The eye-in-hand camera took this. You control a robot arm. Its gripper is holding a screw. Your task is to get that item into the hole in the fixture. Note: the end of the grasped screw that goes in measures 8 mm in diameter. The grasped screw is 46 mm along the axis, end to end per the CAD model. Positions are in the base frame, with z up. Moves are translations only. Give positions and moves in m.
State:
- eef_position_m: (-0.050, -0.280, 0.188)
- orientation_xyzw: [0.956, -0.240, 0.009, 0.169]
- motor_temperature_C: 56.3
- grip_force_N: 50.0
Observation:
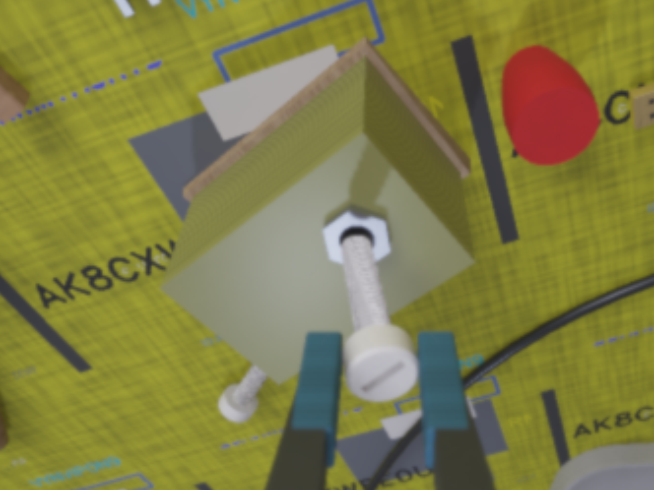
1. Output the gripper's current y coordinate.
-0.280 m
